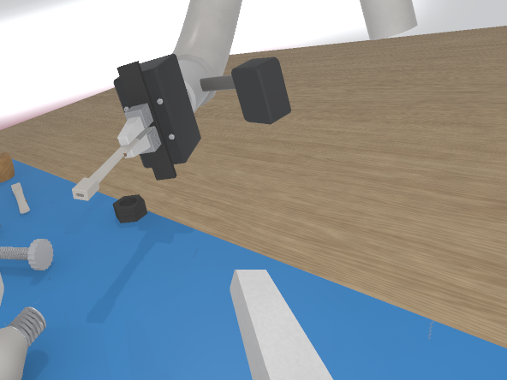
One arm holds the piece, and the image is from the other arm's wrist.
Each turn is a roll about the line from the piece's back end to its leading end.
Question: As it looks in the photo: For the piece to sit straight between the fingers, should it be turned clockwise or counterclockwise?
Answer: counterclockwise

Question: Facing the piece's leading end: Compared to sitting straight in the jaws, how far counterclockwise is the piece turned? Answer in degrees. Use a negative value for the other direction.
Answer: -14

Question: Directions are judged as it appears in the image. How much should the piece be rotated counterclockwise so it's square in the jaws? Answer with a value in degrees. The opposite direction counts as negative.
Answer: 14

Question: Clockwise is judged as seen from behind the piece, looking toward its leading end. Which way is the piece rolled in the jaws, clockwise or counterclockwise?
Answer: counterclockwise
